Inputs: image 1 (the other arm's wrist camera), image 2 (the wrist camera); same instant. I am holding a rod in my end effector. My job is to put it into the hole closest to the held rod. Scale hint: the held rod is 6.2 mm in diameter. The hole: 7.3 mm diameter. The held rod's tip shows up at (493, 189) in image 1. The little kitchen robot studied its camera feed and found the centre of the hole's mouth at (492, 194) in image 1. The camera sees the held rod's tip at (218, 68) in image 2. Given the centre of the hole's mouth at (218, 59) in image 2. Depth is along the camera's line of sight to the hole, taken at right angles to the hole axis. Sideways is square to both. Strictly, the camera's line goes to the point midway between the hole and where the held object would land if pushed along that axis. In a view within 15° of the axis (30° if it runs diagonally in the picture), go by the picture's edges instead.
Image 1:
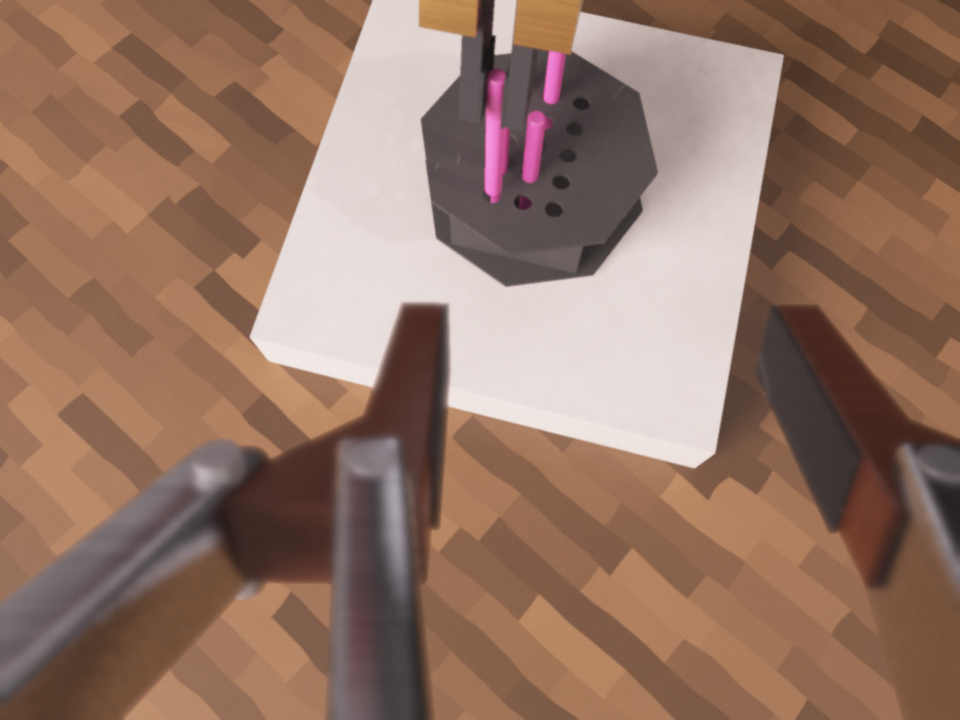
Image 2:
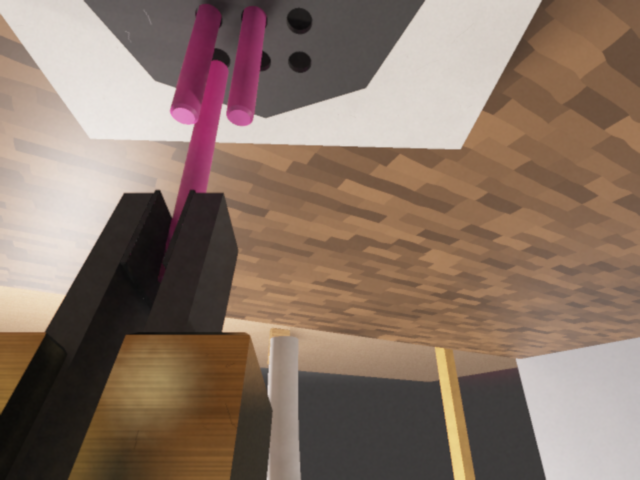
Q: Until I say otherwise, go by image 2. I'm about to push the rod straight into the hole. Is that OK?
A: Yes. It's lined up and straight, so guide it straight in.
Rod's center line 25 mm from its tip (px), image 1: (494, 154)
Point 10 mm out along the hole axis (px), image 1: (492, 181)
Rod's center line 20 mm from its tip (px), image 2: (208, 116)
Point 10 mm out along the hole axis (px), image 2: (213, 81)
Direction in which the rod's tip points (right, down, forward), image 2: [0.00, -0.88, 0.48]
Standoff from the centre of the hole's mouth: 4.1 mm
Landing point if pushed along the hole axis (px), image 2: (220, 59)
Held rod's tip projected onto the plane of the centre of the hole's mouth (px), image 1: (493, 194)
